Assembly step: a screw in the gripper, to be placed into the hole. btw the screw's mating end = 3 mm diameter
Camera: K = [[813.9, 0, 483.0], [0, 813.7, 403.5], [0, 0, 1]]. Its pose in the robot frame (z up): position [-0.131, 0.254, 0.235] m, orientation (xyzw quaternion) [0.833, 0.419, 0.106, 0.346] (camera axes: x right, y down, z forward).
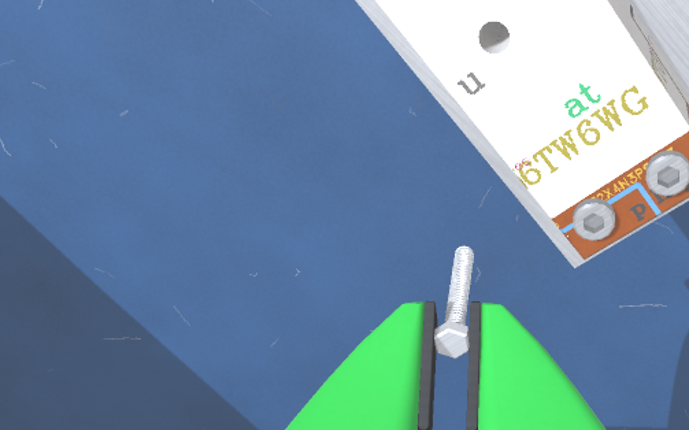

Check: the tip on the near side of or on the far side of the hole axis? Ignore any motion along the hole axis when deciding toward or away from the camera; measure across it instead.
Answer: far side

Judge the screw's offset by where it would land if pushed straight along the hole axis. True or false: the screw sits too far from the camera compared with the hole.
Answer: True

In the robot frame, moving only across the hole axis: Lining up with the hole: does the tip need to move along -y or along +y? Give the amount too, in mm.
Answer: +y, 23.6 mm

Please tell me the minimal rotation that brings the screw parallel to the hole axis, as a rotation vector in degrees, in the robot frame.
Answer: [1, -3, 0]

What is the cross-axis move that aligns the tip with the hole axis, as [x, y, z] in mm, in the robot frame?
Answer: [-22.3, 23.6, 0.0]

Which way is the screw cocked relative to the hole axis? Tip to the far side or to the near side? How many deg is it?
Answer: near side, 1°

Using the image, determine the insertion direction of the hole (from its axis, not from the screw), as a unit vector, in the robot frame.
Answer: [0.00, 0.00, -1.00]

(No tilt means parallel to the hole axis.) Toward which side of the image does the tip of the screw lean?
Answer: Left
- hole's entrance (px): (494, 37)
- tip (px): (464, 253)
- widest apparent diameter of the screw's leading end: 19 px
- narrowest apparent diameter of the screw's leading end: 16 px
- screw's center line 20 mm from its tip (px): (453, 334)

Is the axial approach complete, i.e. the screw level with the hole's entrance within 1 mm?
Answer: yes
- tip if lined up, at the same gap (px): (493, 38)
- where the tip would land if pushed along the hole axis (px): (464, 252)
